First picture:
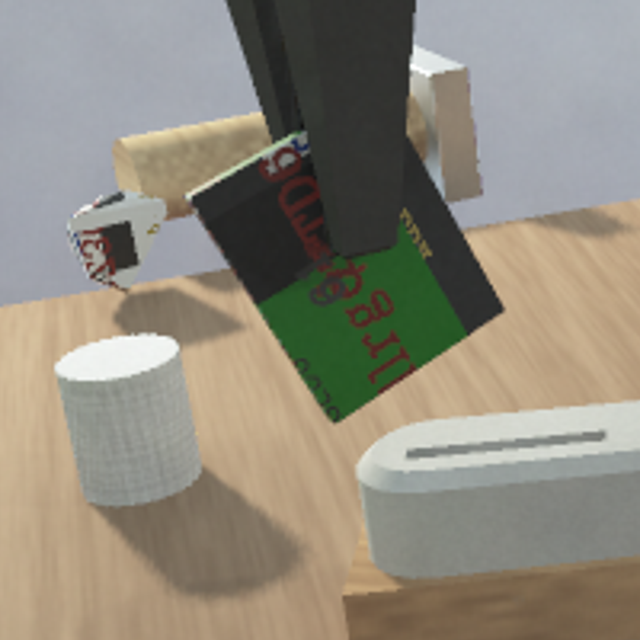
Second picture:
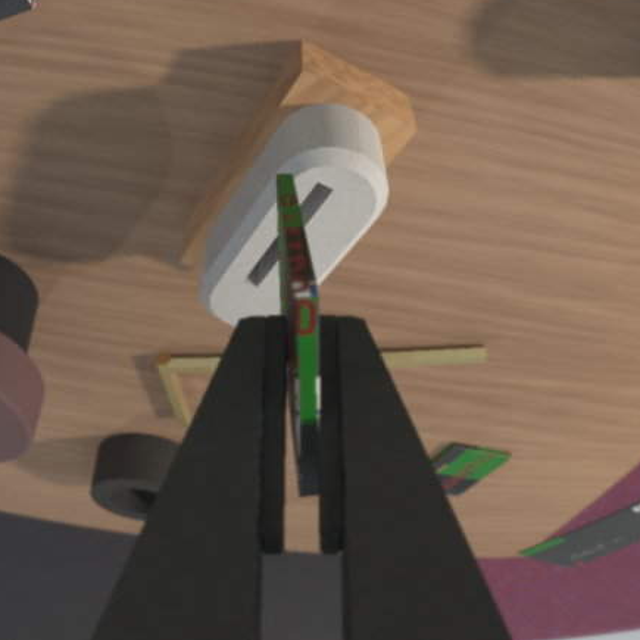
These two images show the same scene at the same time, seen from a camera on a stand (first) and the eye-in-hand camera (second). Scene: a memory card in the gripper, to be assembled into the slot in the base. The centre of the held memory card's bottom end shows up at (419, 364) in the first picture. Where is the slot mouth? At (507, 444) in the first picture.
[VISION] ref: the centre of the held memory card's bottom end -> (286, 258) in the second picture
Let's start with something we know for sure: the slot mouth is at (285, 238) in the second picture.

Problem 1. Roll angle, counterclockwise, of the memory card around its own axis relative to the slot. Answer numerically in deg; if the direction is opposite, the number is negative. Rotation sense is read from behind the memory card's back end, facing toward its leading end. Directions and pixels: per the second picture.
30.0

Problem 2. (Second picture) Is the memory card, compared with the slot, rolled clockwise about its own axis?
no

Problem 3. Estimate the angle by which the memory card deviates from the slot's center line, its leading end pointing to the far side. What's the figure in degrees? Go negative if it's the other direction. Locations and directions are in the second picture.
19.6

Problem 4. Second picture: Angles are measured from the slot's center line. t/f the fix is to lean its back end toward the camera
false

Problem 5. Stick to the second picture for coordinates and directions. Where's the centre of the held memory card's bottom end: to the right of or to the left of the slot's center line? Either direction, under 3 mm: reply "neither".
neither

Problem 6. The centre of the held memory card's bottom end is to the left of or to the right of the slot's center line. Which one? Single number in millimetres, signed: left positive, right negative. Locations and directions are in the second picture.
-0.2

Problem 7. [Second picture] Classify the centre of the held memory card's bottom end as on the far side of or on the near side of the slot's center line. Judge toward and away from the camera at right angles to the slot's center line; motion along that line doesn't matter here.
near side

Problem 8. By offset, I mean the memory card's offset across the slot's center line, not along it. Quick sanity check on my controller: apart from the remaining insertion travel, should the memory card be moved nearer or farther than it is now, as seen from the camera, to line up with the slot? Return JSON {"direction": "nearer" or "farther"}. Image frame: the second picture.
{"direction": "farther"}

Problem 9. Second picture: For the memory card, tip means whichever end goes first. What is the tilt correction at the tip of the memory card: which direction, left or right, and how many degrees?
Right, 4.0°

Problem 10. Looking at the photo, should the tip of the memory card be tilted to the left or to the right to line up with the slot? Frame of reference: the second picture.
To the right.
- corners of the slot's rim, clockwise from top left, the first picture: (407, 449), (606, 430), (606, 440), (404, 459)
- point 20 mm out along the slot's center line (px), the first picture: (489, 299)
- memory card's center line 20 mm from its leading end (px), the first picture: (338, 228)
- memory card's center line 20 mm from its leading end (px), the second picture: (298, 338)
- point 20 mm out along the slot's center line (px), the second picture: (283, 338)
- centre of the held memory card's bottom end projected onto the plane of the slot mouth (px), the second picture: (287, 192)
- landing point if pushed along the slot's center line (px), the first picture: (434, 467)

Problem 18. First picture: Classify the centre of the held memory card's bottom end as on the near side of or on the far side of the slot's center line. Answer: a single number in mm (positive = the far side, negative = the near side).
-3.0
